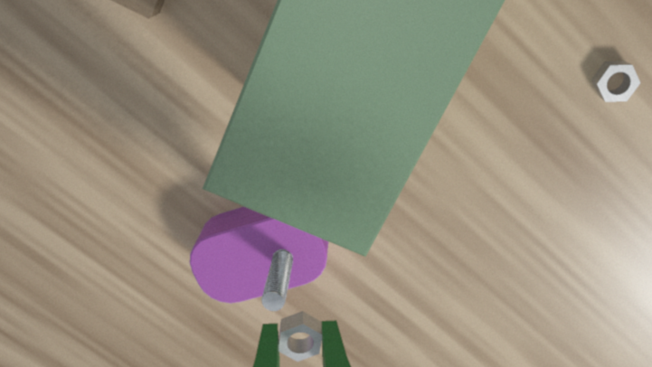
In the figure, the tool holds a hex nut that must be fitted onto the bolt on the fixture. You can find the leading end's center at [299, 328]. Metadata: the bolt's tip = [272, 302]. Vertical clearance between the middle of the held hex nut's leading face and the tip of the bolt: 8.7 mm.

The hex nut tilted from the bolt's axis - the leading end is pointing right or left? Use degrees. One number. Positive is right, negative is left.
-7
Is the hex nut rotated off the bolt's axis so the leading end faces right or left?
left
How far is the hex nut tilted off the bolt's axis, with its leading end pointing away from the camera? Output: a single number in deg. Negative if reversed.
-2
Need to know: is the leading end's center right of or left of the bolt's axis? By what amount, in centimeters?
0.76 cm right
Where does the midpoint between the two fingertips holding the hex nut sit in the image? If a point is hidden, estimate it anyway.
[300, 338]
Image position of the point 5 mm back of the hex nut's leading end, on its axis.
[300, 342]
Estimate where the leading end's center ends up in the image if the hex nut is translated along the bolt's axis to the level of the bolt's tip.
[303, 308]
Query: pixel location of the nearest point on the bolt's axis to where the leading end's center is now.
[268, 322]
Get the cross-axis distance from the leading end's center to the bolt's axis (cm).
0.77
